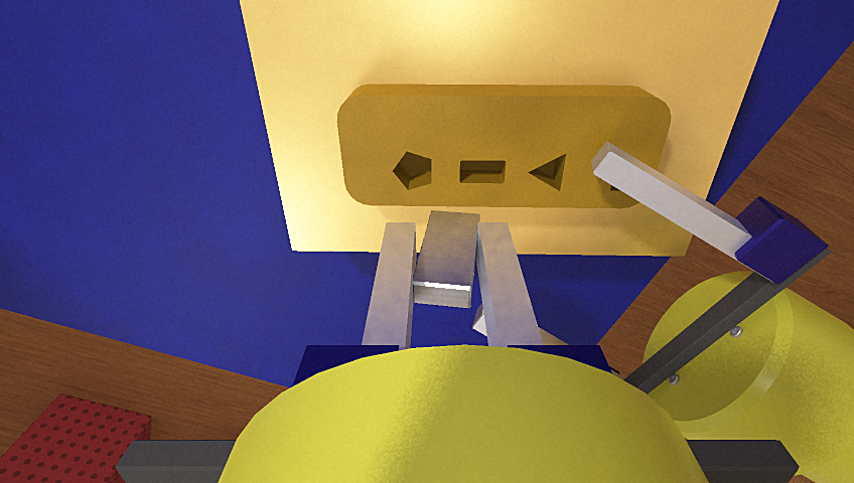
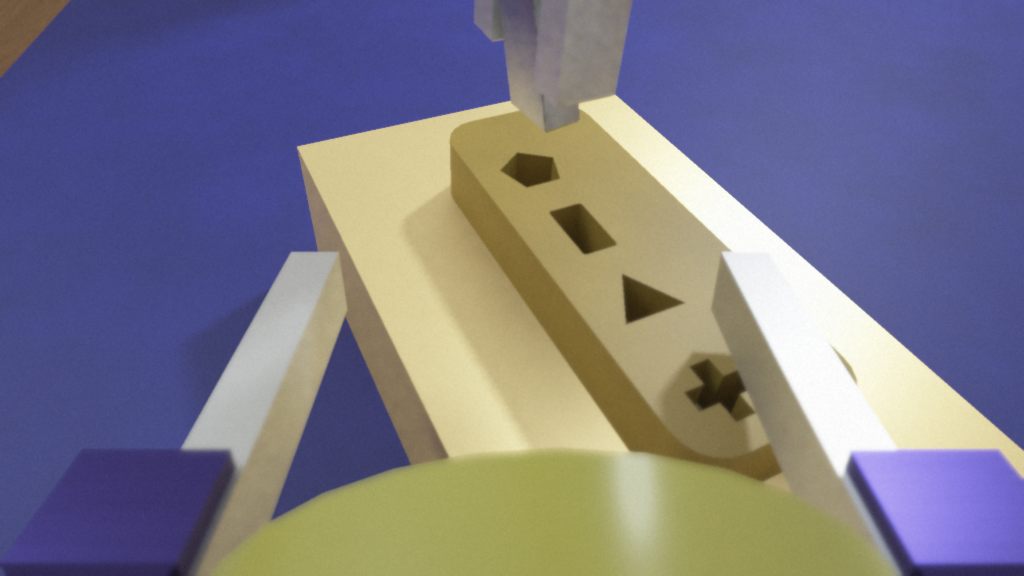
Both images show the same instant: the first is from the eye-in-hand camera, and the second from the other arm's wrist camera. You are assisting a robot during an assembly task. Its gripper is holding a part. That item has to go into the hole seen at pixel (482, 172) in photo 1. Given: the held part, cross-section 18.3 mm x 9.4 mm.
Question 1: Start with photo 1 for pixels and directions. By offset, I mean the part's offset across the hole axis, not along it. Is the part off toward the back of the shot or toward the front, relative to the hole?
Toward the back
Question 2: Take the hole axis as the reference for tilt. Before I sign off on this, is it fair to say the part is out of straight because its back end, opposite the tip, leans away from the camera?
Yes
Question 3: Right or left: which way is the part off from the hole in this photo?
It's off to the left.
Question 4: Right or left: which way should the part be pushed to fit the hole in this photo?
It should be pushed to the right.
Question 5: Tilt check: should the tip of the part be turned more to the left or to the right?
left
